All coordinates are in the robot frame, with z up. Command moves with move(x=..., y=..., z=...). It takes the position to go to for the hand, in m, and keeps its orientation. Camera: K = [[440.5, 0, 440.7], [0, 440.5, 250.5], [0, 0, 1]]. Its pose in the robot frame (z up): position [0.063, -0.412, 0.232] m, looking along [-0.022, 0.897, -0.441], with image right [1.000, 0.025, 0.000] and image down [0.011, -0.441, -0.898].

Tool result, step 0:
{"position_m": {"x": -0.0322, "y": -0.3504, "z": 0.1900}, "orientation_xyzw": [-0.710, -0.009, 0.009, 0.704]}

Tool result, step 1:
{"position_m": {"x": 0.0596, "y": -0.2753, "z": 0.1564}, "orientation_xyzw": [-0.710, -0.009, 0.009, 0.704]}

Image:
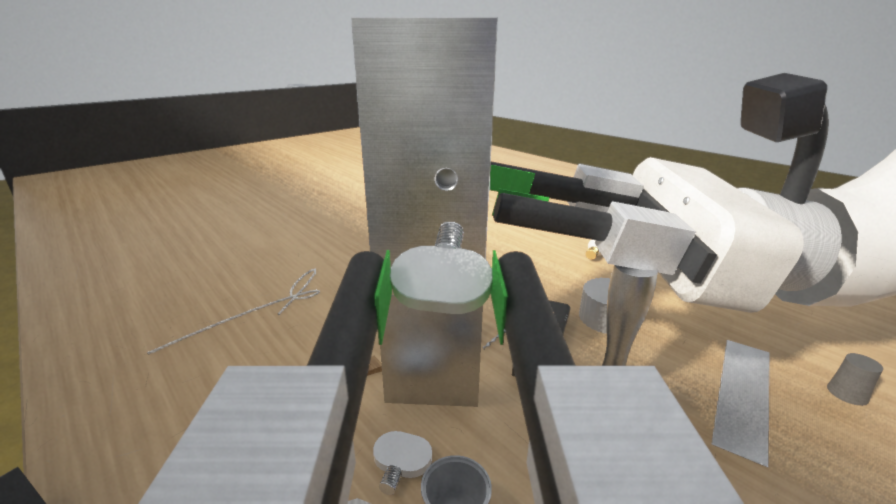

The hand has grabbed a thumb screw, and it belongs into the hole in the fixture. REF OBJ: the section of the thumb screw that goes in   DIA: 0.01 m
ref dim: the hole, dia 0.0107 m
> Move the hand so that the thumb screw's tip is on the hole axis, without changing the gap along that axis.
move(x=0.0546, y=-0.2751, z=0.1583)
